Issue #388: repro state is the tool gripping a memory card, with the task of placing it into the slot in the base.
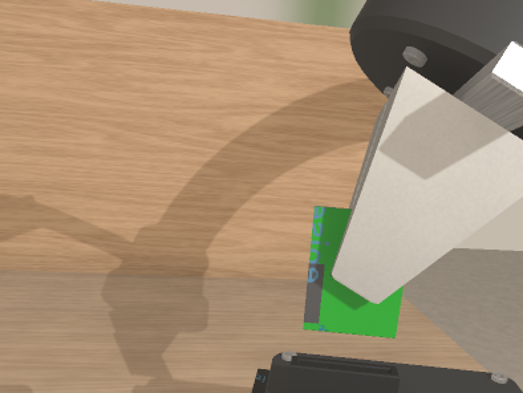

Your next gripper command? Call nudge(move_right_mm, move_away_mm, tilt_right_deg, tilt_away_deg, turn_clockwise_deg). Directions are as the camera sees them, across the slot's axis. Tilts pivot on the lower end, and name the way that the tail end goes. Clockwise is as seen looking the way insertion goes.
nudge(0.0, 0.1, 0, 0, 0)
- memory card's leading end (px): [348, 332]
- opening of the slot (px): [344, 365]
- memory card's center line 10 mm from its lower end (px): [353, 296]
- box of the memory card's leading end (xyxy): [302, 326, 395, 338]
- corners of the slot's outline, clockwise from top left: [299, 359], [389, 368], [390, 372], [299, 362]
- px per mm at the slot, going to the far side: 1.6
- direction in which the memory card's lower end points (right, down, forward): [-0.07, 0.94, 0.32]
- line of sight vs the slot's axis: 65°
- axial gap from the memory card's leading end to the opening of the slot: 10 mm
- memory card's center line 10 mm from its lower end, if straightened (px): [353, 296]
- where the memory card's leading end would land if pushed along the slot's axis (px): [344, 365]
